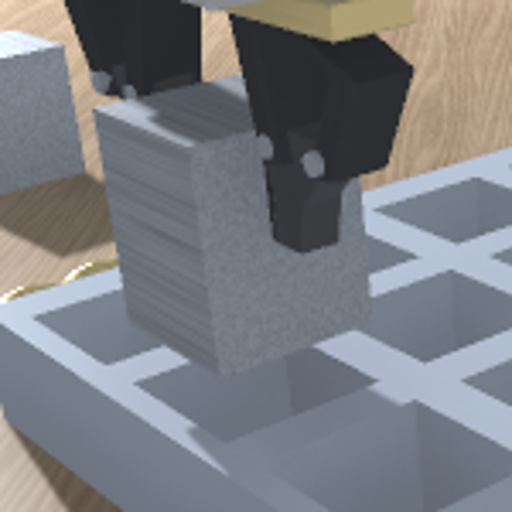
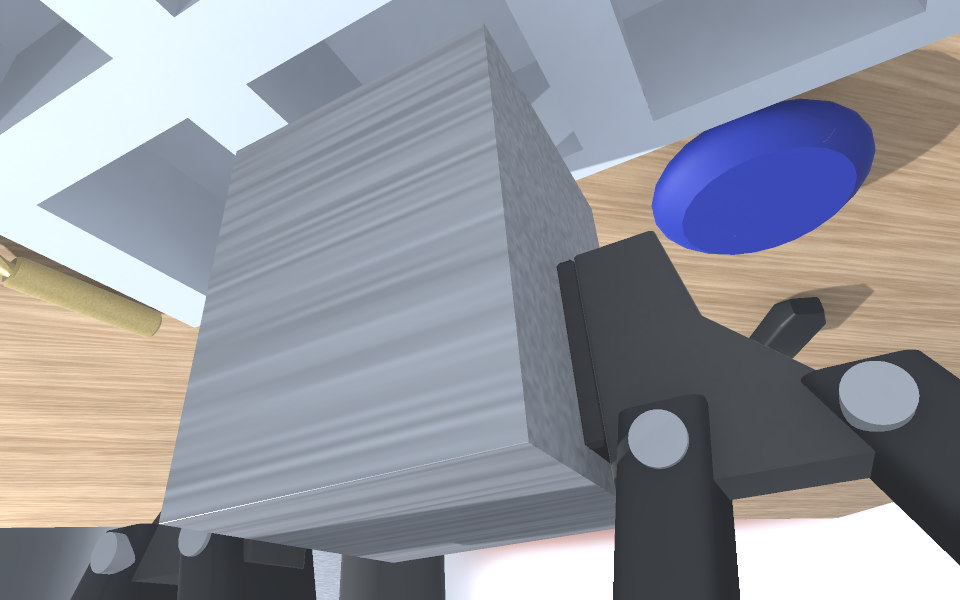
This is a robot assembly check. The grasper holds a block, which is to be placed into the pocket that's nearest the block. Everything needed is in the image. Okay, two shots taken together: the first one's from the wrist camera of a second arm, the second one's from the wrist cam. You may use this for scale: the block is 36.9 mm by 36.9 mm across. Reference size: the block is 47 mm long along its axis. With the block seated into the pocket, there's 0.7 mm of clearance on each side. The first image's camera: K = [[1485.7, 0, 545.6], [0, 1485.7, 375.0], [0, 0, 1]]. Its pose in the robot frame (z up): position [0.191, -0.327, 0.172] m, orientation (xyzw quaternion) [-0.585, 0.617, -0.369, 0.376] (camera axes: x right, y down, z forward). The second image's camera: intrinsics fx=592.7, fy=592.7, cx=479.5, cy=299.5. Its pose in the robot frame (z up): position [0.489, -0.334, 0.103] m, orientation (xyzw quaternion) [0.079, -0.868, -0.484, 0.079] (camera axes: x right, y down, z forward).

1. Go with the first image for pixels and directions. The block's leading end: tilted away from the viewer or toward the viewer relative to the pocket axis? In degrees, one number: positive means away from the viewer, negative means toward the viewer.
0
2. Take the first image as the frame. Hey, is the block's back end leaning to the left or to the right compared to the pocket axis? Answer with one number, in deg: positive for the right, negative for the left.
0
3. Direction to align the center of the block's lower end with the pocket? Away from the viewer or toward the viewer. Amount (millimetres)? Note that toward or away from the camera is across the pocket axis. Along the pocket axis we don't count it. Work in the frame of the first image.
0 mm
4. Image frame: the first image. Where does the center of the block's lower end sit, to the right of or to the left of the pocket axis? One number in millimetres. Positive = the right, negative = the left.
1
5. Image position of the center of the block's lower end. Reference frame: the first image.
(250, 323)
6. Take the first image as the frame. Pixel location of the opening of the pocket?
(255, 382)
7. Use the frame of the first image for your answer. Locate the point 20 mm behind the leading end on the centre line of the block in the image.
(239, 234)
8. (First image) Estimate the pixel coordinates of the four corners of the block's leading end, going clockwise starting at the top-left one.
(129, 324), (276, 275), (373, 322), (220, 379)
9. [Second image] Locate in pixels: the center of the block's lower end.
(429, 182)
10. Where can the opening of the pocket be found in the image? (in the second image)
(428, 119)
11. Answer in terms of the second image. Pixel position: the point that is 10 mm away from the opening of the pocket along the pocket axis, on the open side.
(429, 166)
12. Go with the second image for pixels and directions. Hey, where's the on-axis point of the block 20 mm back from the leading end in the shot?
(432, 300)
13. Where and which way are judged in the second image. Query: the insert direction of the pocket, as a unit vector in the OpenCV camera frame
[-0.06, -0.85, 0.52]
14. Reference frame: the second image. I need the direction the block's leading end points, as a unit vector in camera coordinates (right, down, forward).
[-0.06, -0.85, 0.52]
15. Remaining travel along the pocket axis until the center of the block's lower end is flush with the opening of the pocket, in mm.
14 mm
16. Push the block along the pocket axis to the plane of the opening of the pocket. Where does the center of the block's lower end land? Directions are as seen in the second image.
(427, 116)
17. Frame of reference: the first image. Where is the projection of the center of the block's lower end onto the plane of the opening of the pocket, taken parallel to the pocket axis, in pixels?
(258, 381)
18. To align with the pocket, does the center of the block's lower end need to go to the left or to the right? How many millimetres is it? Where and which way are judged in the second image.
0 mm
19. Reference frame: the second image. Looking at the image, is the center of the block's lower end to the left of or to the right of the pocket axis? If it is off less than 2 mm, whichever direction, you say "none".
none
